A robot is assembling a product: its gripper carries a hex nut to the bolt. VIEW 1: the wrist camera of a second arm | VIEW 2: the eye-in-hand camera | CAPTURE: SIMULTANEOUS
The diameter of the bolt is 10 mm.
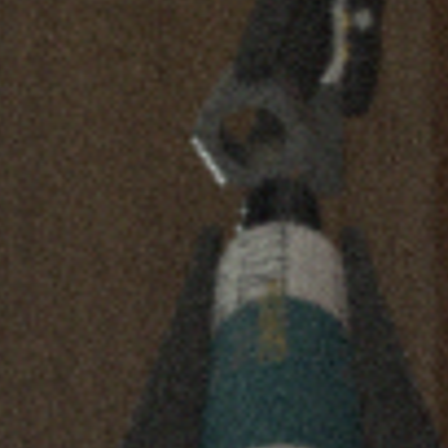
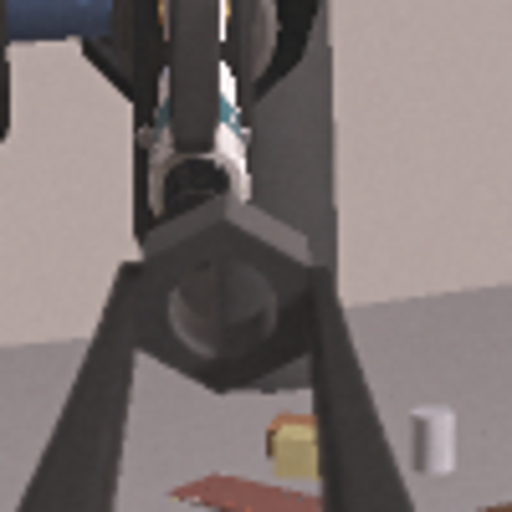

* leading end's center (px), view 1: (252, 137)
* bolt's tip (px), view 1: (281, 210)
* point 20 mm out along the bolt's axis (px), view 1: (281, 150)
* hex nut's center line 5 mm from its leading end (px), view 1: (254, 124)
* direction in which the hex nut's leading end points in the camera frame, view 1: [-0.05, 0.31, -0.95]
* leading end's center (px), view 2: (225, 276)
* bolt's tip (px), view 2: (198, 227)
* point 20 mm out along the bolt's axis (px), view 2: (199, 280)
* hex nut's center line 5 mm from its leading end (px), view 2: (224, 295)
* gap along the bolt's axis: 0.0312 m
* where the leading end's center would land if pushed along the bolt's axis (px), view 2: (219, 194)
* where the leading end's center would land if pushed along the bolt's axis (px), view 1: (246, 228)
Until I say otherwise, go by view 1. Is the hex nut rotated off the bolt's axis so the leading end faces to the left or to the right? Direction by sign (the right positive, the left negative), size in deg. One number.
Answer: -3
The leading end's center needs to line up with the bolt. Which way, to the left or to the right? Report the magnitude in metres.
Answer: 0.0042 m right
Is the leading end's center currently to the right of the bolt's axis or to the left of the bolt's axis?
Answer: left
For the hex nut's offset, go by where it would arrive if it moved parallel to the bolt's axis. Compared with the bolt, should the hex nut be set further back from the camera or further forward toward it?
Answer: Further forward
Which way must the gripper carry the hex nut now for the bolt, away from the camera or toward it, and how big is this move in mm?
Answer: Toward the camera, 2.7 mm.
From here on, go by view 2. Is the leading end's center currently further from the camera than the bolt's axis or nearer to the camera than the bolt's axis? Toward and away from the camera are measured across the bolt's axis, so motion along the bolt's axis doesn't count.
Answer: nearer
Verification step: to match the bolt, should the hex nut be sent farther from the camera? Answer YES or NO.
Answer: YES
